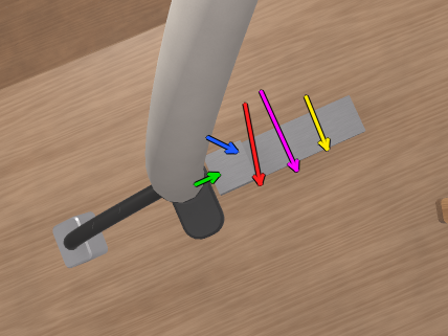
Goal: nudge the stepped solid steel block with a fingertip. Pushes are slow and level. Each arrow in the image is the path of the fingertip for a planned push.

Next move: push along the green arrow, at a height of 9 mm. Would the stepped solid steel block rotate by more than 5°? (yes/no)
no
